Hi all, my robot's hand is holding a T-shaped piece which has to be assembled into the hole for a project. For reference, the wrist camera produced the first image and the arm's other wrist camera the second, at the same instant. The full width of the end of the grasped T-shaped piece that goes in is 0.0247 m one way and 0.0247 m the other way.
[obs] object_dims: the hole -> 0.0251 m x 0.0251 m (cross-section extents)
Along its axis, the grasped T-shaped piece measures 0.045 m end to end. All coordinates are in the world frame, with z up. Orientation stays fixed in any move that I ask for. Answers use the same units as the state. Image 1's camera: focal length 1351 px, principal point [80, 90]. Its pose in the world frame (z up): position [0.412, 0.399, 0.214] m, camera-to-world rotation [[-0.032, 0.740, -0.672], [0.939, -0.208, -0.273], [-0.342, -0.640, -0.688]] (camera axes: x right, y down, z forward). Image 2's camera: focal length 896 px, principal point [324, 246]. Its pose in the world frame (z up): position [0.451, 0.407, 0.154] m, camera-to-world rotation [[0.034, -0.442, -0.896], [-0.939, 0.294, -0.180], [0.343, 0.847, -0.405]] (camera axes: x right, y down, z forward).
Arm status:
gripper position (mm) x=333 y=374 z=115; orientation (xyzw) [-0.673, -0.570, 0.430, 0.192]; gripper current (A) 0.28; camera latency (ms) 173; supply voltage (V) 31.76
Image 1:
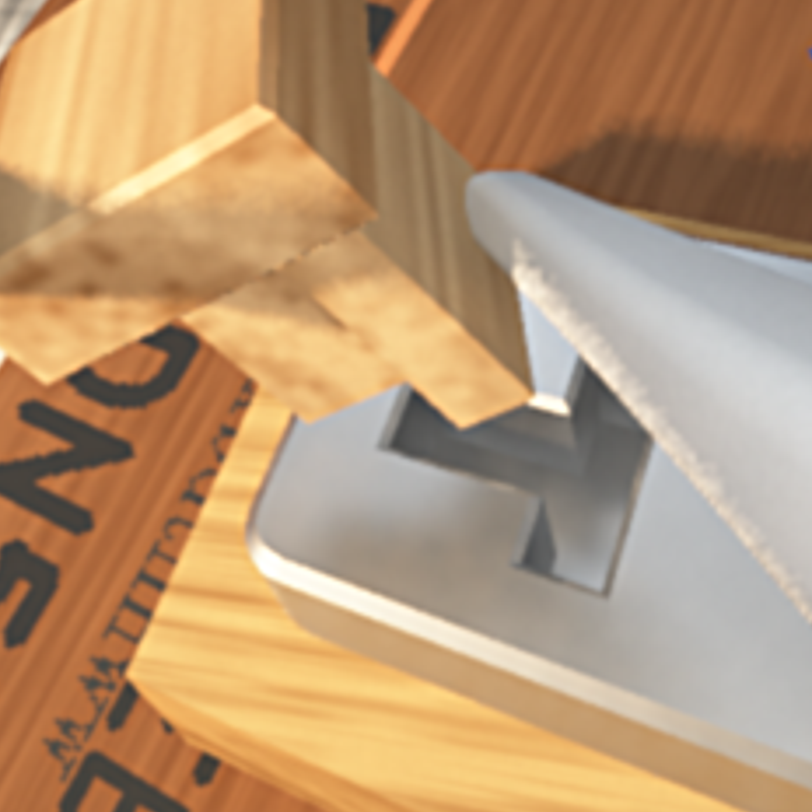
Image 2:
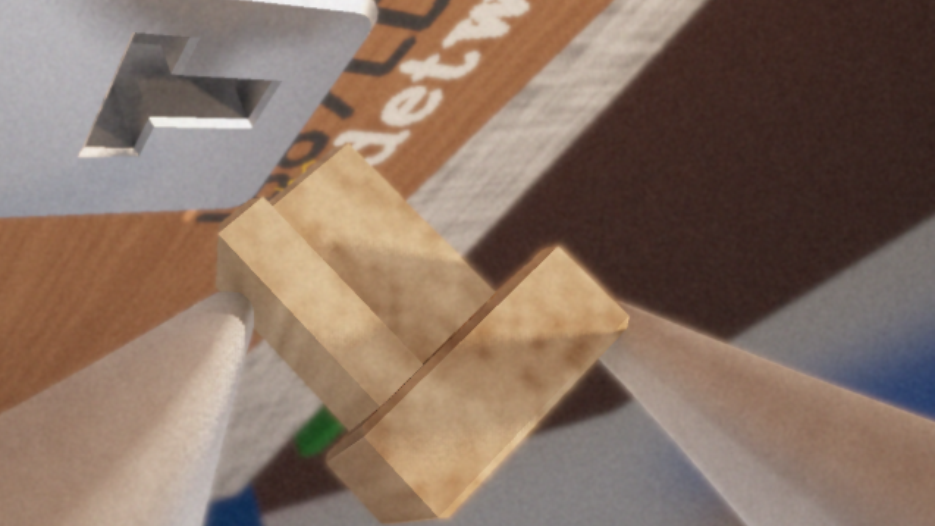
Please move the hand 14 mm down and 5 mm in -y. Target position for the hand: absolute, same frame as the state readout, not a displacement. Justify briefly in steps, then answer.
Now at x=333 y=374 z=115
Move by x=0 y=-5 z=-14
x: 333 + 0 = 333
y: 374 - 5 = 369
z: 115 - 14 = 101
So: x=333 y=369 z=101
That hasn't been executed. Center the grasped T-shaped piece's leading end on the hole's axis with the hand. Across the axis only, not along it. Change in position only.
x=1 y=7 z=0
